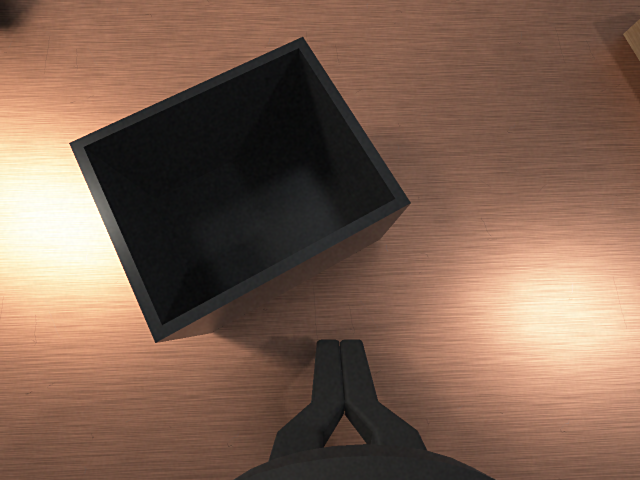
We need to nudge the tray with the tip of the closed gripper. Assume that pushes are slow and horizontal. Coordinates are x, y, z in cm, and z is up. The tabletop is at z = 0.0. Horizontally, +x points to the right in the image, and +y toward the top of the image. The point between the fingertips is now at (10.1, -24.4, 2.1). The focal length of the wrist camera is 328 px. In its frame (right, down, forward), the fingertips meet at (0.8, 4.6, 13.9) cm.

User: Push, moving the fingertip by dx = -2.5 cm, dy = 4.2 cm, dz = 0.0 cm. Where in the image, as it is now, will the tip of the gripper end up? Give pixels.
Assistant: (283, 251)

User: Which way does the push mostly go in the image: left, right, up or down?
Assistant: up

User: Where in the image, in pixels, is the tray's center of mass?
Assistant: (254, 203)

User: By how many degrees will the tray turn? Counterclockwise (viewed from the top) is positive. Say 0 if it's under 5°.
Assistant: 0

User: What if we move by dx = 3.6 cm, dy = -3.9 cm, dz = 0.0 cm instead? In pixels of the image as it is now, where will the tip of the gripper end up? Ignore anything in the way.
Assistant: (431, 450)

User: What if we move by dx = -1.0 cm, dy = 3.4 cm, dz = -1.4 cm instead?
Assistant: (316, 272)

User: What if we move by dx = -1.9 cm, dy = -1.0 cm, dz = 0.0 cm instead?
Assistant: (293, 374)

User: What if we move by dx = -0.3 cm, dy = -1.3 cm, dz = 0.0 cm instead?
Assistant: (333, 381)

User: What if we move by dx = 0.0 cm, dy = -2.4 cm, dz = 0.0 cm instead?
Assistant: (340, 409)
